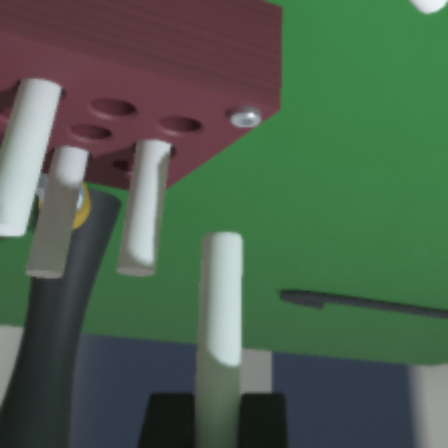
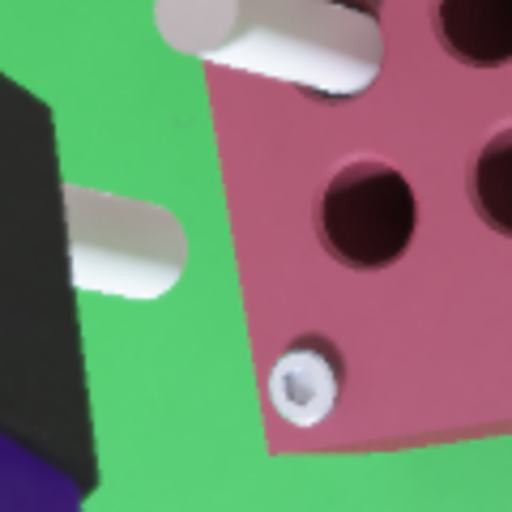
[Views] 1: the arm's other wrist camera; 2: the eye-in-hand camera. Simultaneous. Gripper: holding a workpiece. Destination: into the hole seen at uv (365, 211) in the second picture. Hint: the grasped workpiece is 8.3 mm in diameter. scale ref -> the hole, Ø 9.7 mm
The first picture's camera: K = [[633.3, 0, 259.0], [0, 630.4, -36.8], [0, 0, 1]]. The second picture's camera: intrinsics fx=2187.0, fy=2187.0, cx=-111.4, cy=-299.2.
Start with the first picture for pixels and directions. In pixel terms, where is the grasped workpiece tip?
[222, 235]
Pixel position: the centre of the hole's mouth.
[179, 126]
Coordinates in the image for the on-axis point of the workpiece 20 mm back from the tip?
[219, 347]
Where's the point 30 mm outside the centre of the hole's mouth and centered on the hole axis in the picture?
[162, 270]
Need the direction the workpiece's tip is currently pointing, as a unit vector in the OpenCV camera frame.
[0.00, -0.85, 0.53]
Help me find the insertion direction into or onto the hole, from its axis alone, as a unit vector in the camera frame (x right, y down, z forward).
[0.04, -0.79, 0.62]
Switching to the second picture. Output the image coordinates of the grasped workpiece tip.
[152, 251]
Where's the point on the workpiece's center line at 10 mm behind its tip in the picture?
[84, 237]
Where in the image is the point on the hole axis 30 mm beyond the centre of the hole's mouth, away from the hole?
[211, 184]
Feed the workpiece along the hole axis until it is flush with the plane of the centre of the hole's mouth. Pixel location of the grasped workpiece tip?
[268, 265]
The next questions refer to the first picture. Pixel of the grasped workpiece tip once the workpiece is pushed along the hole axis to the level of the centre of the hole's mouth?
[229, 133]
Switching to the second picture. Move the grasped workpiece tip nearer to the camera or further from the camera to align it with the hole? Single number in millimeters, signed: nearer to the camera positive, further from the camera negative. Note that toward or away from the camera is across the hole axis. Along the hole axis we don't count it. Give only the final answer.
9
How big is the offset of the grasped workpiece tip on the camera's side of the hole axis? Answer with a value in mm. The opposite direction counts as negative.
-9
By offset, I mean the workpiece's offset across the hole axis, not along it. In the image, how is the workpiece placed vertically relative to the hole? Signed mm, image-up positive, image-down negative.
-6 mm
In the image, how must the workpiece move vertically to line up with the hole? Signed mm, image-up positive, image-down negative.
+6 mm
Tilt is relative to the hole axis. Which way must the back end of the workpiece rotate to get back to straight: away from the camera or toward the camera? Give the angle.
Toward the camera, 6.0°
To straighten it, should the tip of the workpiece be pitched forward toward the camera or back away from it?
The tip should be pitched back away from the camera.
